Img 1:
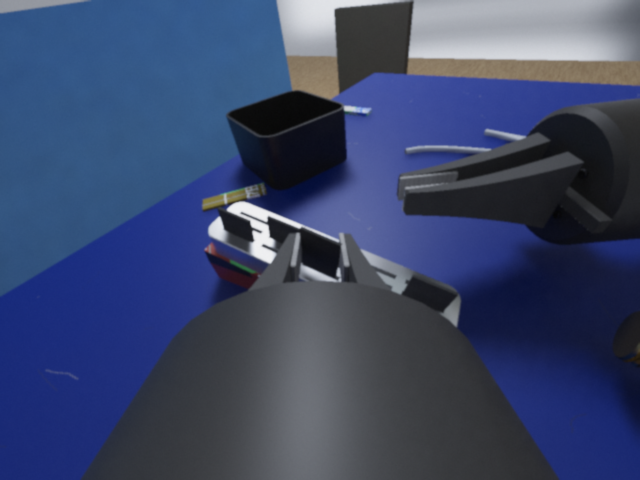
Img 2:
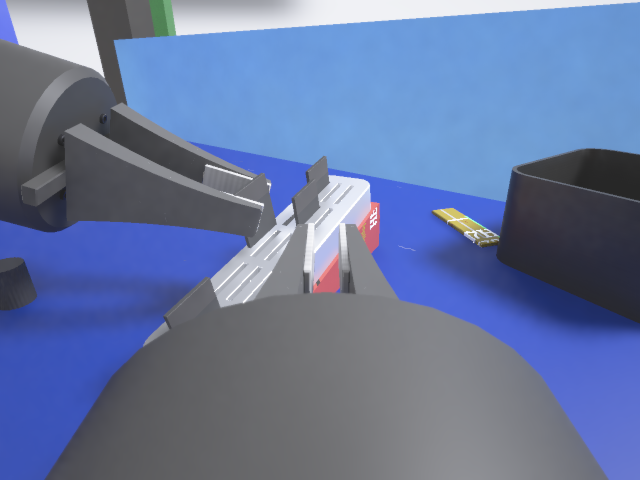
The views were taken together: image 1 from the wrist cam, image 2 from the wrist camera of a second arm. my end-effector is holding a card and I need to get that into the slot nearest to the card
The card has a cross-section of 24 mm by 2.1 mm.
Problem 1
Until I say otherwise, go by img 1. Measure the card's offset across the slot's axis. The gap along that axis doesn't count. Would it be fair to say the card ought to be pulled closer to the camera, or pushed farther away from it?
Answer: pushed
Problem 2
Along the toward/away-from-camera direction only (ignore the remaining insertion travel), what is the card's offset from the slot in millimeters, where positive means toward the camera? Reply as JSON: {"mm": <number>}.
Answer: {"mm": 2}
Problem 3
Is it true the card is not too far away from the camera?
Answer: Yes
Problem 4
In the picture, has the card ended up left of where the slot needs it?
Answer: Yes
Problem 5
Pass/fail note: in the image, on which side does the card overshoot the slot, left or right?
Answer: Left
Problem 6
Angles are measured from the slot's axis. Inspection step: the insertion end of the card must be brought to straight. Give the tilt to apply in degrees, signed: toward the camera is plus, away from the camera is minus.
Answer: 2°
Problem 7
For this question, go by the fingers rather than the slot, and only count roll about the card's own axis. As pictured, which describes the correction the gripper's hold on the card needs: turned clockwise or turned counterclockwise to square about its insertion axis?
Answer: It needs to be turned counterclockwise.
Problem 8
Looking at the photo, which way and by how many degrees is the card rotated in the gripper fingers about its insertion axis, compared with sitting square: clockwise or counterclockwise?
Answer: clockwise, 28°
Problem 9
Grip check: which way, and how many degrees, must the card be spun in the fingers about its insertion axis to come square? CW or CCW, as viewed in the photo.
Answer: CCW 28°
